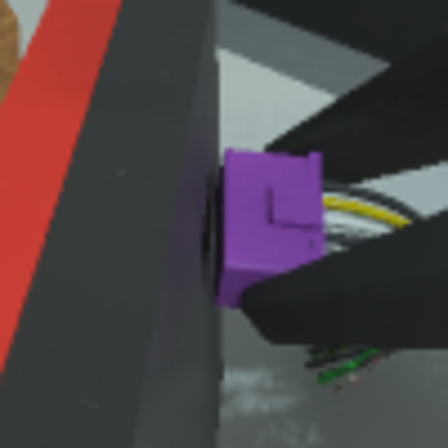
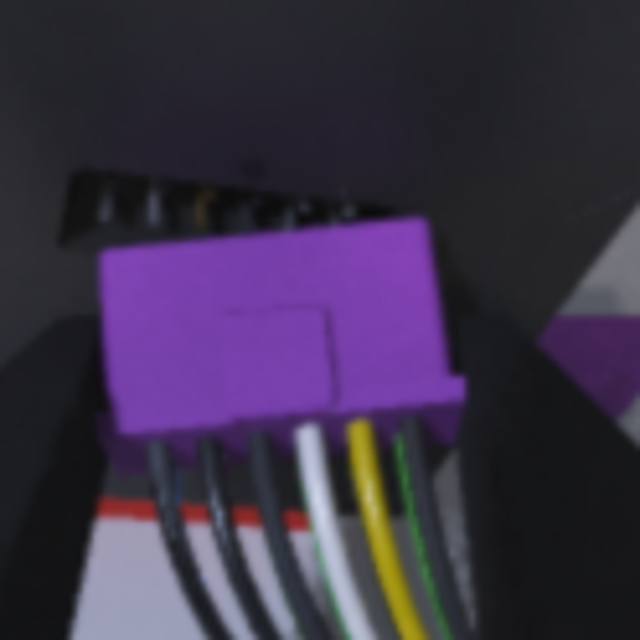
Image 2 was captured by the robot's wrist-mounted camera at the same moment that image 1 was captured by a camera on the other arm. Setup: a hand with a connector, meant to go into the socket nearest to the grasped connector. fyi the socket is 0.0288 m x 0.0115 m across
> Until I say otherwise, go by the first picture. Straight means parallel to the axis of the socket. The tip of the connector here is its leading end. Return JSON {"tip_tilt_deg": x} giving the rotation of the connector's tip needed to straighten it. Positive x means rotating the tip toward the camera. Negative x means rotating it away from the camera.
{"tip_tilt_deg": -9}
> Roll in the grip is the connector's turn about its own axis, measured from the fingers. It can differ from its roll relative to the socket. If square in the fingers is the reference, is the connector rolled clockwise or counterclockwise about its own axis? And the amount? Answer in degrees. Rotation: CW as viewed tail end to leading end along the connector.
clockwise, 1 degree
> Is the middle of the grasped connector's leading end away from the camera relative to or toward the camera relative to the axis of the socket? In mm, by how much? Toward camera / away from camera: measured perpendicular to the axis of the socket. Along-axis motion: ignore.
away, 4.0 mm
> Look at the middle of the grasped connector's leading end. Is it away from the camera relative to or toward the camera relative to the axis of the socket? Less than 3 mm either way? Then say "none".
away
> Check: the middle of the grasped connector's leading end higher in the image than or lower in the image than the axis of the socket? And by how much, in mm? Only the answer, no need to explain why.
higher, 0.4 mm
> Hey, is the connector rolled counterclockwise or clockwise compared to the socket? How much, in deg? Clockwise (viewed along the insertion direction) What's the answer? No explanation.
counterclockwise, 17 degrees
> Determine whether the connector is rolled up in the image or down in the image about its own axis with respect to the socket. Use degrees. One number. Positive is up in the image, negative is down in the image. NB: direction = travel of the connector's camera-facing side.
-17
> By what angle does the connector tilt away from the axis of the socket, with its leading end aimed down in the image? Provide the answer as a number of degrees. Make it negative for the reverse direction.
-6
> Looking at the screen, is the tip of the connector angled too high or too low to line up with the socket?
Too high
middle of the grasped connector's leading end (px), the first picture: [219, 225]
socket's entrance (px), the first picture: [208, 227]
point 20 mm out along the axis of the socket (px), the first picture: [327, 228]
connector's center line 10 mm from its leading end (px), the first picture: [277, 231]
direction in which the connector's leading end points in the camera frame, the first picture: [-0.98, -0.12, -0.15]
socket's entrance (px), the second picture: [228, 229]
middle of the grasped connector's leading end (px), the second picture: [265, 259]
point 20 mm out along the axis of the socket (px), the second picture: [236, 428]
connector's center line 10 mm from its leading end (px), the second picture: [276, 364]
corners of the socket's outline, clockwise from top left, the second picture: [71, 166], [405, 208], [365, 284], [55, 249]
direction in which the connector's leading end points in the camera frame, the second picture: [-0.09, -0.93, 0.35]
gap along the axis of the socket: 1.6 mm
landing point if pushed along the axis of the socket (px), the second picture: [264, 245]
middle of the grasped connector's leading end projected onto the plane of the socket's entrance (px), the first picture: [209, 224]
